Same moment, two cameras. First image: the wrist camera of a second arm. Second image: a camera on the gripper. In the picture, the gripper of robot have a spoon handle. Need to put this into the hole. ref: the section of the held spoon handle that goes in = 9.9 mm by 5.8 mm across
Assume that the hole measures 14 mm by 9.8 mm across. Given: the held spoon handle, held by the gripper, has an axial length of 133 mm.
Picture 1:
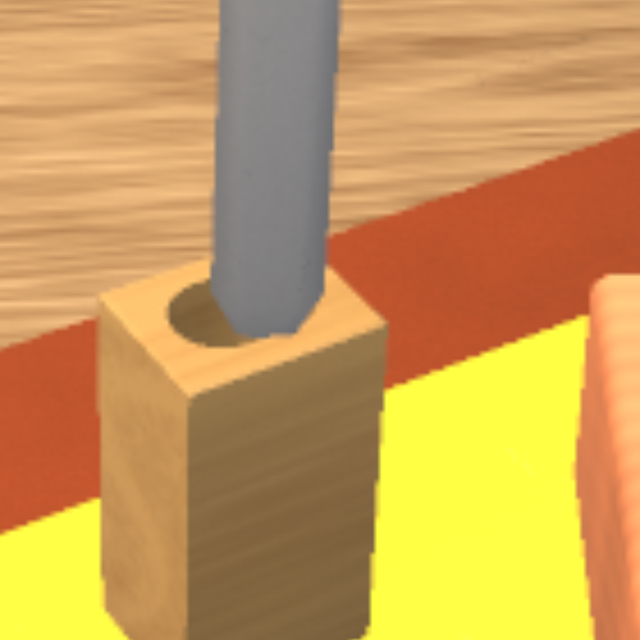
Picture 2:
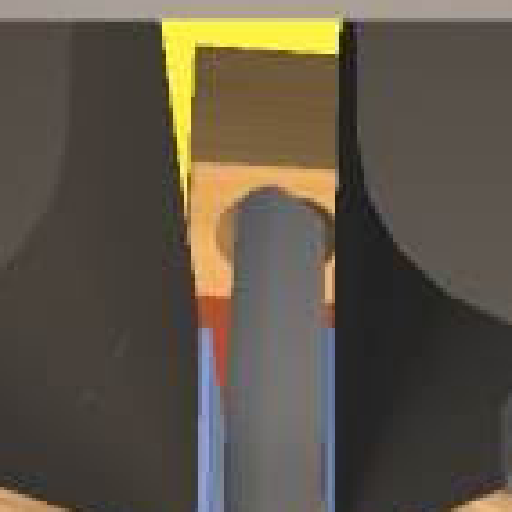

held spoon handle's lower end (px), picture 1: x=266, y=325
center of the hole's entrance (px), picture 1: x=242, y=306
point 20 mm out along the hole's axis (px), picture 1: x=247, y=119
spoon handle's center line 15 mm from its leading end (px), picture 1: x=272, y=181
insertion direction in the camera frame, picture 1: [-0.02, 0.78, 0.62]
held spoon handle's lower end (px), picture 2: x=280, y=205
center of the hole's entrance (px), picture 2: x=277, y=236
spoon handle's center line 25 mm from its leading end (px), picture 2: x=277, y=317
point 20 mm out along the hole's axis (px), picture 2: x=282, y=319
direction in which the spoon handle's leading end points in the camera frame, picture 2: [0.00, -0.60, 0.80]
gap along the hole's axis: 1 mm
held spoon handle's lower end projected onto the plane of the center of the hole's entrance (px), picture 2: x=280, y=202
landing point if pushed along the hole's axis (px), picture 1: x=265, y=332
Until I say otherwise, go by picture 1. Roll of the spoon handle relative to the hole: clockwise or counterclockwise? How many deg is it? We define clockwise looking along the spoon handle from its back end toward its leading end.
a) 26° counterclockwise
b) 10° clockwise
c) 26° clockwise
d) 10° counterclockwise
c
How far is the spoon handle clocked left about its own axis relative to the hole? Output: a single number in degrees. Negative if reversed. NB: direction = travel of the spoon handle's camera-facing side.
26
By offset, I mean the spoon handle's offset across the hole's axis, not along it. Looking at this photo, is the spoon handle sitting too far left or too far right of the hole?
It's sitting too far right.
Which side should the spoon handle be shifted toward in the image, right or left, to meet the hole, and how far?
Left, 2 mm
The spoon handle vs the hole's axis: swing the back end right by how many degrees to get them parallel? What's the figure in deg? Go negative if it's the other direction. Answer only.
-1
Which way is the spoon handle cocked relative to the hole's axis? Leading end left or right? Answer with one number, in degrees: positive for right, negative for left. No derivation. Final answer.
-1
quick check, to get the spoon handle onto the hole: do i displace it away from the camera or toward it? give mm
away from the camera, 4 mm
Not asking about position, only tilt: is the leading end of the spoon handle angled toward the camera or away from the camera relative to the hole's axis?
toward
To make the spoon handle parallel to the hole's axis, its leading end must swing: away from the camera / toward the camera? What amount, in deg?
away, 3°
